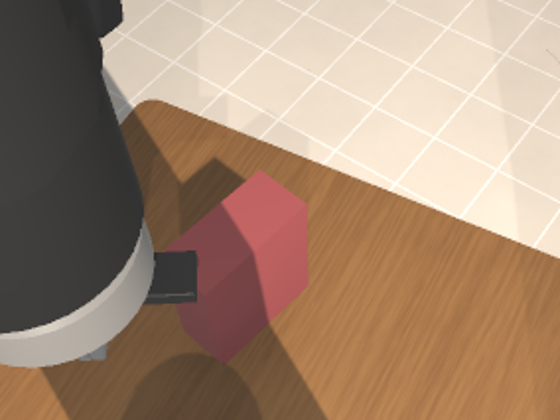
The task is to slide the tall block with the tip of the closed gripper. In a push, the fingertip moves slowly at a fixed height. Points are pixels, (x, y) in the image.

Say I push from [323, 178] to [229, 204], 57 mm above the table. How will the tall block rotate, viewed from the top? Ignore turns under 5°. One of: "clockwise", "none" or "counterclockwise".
counterclockwise
